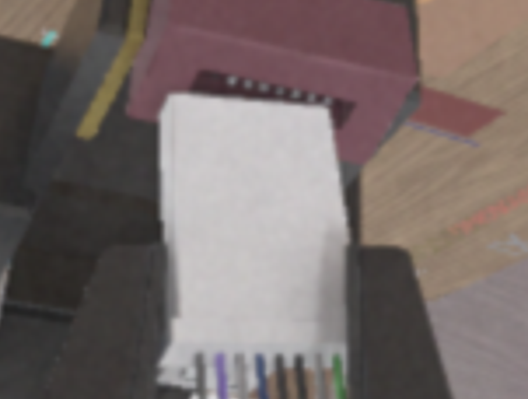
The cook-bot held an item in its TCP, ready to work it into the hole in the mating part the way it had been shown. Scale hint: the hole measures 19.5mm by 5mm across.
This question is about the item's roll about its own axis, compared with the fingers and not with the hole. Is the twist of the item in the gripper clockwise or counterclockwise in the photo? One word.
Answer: clockwise

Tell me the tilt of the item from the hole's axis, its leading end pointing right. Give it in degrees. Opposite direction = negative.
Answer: -5

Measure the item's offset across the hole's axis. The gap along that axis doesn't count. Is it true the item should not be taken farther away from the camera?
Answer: No

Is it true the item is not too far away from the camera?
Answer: Yes

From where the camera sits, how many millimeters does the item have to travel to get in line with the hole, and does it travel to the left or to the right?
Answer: 3.2 mm, to the right

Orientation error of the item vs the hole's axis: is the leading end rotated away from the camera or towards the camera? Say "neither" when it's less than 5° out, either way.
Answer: Towards

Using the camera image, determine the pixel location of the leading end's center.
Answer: x=244, y=110

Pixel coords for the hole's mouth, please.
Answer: x=272, y=99

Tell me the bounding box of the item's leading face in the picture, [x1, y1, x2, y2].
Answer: [158, 91, 328, 128]

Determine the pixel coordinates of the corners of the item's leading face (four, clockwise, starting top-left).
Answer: x=169, y=91, x=328, y=105, x=315, y=128, x=158, y=115

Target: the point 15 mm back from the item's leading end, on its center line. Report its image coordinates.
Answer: x=257, y=241

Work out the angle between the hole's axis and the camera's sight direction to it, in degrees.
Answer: 50

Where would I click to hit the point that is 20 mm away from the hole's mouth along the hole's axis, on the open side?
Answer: x=276, y=261

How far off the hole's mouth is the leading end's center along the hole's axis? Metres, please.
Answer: 0.0023 m

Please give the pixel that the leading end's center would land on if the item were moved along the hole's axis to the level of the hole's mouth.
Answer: x=244, y=93

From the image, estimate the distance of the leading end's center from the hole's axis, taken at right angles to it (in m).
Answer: 0.0034
